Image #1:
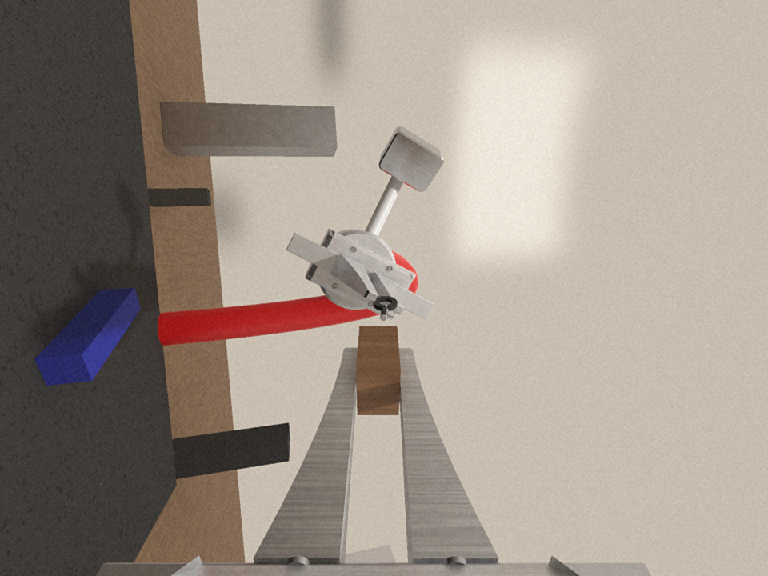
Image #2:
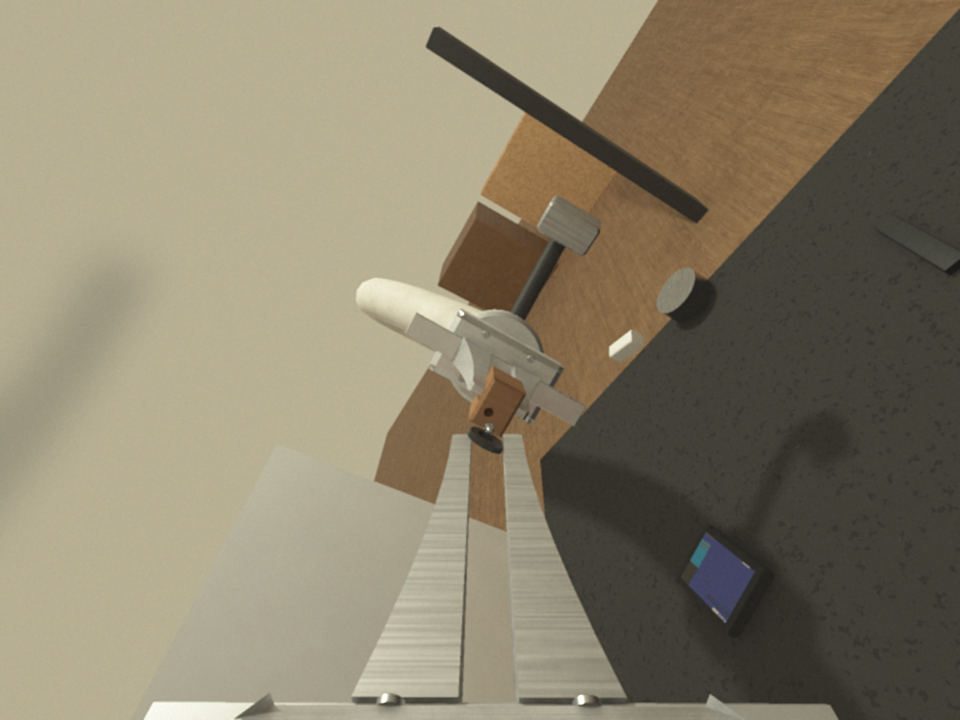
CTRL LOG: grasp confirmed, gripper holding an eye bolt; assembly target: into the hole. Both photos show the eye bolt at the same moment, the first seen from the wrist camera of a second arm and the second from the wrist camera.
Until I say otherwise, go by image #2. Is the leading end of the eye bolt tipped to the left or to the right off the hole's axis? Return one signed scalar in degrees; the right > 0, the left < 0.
4

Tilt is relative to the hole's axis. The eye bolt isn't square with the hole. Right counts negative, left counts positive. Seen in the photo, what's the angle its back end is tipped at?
4°

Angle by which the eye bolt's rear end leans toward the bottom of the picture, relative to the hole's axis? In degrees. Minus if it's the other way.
-1

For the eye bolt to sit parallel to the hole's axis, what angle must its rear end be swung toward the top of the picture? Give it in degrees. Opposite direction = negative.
-1

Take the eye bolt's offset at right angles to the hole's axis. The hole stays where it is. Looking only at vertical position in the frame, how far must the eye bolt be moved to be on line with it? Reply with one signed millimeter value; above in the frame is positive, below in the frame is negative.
-1.1 mm
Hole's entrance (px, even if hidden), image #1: [383, 351]
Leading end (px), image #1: [383, 318]
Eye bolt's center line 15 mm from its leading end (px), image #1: [385, 304]
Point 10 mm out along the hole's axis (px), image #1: [382, 339]
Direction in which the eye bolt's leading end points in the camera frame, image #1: [-0.06, 0.45, -0.89]
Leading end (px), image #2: [489, 427]
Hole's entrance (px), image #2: [488, 412]
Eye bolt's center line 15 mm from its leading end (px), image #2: [486, 438]
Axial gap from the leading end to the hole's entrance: 28.4 mm
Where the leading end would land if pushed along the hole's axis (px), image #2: [488, 410]
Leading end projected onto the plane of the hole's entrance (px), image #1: [384, 350]
